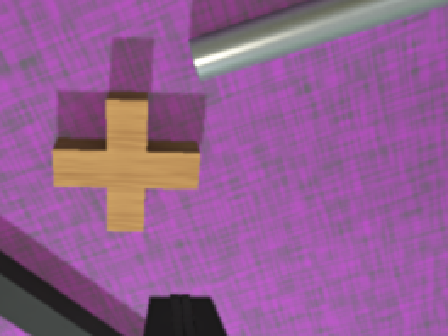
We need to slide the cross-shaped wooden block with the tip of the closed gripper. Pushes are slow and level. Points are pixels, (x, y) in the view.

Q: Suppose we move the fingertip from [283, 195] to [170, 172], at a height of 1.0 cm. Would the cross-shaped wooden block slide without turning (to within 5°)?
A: Yes

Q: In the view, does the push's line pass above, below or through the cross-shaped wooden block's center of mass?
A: Through it

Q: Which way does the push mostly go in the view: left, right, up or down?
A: left
